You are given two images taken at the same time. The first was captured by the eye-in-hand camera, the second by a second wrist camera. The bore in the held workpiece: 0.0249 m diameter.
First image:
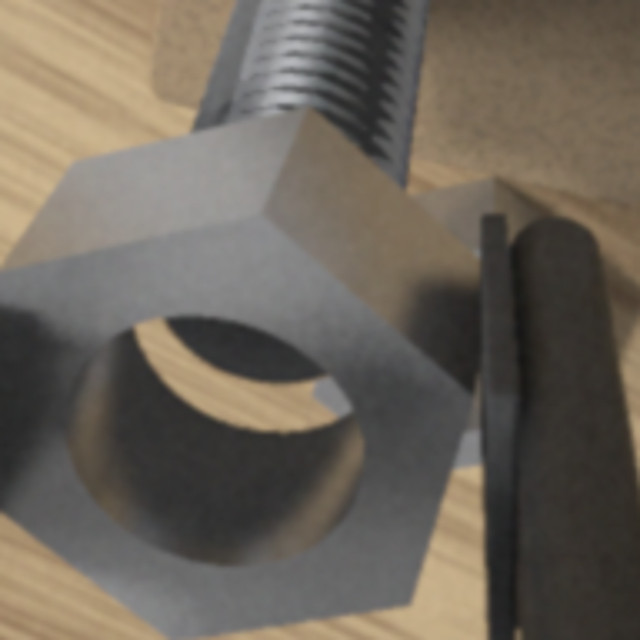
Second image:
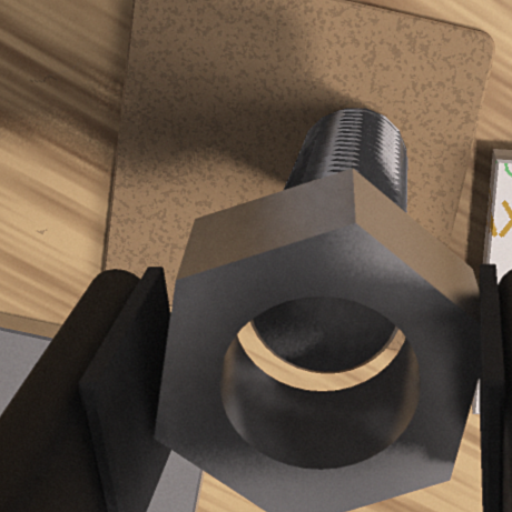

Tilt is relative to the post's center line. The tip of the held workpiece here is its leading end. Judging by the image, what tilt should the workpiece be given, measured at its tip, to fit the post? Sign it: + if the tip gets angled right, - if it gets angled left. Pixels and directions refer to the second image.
5°
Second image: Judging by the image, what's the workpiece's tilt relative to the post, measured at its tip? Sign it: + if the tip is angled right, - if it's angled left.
-5°
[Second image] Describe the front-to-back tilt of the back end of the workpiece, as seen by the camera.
Leaning away from the camera
